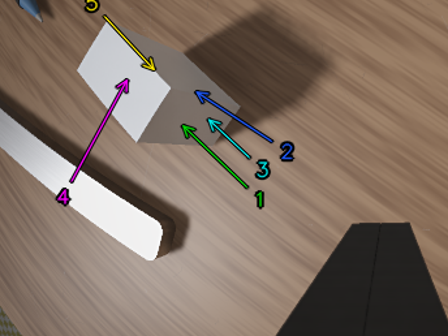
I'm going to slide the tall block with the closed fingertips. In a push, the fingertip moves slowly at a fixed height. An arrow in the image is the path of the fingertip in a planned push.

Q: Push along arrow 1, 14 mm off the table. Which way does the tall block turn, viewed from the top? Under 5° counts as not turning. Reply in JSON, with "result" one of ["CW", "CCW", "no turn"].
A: {"result": "CW"}
